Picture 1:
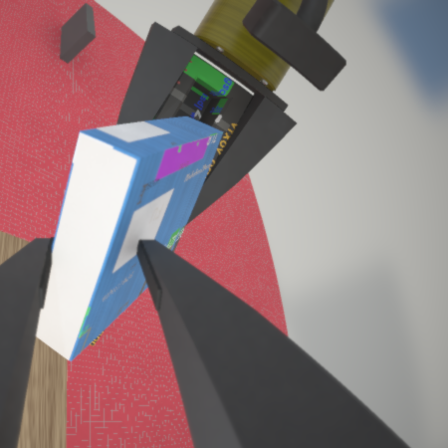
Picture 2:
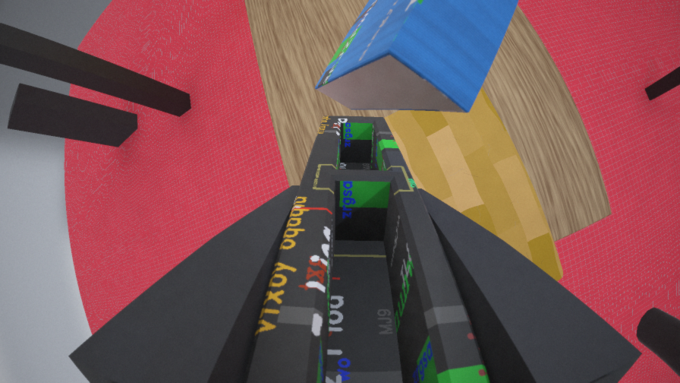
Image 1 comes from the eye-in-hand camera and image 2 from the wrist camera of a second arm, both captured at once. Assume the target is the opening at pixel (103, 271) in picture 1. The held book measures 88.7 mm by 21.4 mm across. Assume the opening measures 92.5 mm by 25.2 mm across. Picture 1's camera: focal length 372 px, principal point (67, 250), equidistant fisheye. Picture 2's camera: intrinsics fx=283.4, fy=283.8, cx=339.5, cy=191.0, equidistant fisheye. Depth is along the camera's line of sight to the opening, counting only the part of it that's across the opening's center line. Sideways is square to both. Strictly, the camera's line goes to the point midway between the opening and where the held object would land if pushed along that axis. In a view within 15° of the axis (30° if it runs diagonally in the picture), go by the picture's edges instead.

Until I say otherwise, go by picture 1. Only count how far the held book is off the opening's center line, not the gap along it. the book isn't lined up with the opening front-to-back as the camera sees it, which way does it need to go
back, away from the camera
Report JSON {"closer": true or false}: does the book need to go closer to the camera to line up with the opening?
{"closer": false}
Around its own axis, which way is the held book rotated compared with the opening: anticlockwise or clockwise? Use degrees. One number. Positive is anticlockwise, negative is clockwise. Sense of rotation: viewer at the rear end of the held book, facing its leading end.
+11.6
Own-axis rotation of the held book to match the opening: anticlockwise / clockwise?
clockwise
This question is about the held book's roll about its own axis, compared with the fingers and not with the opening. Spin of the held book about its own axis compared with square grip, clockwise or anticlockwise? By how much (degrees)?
15.3° clockwise
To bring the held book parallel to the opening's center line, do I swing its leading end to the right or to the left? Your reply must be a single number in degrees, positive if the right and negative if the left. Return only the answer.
-32.2
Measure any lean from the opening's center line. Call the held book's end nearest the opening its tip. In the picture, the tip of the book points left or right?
right
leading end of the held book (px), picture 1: (178, 196)
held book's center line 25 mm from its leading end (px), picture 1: (161, 207)
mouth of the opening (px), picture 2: (358, 138)
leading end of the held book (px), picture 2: (361, 94)
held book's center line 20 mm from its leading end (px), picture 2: (388, 46)
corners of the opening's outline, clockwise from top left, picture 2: (340, 120), (372, 120), (388, 168), (335, 167)
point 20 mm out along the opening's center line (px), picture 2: (359, 107)
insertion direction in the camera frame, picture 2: [-0.01, 0.88, 0.48]
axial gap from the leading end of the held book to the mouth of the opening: 40.2 mm
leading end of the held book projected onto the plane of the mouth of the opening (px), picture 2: (357, 198)
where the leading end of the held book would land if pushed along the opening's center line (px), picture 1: (163, 182)
